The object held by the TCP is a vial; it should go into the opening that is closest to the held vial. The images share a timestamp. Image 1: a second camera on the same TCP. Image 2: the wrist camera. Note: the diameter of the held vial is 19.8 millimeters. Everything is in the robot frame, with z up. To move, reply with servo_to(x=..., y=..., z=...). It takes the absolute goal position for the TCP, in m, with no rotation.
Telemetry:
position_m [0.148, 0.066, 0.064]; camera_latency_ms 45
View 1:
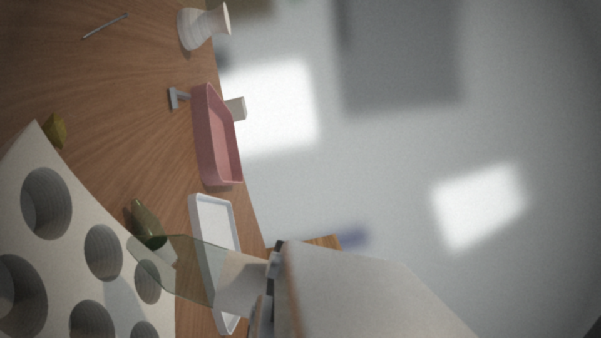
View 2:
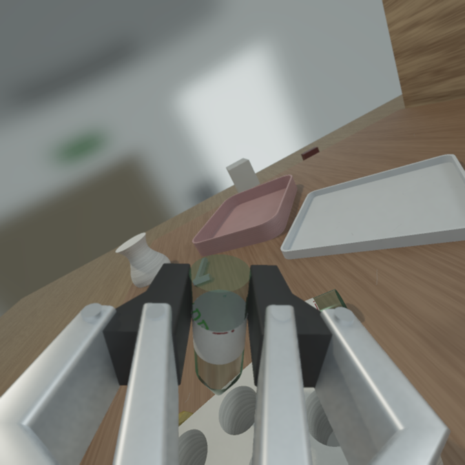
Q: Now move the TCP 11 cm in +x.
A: servo_to(x=0.258, y=0.066, z=0.064)
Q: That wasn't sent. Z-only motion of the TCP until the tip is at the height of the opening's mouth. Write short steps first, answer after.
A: Now at [0.148, 0.066, 0.064]
Move by [0.000, 0.000, -0.015]
x: 0.148 + 0.000 = 0.148
y: 0.066 + 0.000 = 0.066
z: 0.064 - 0.015 = 0.049
=> servo_to(x=0.148, y=0.066, z=0.049)
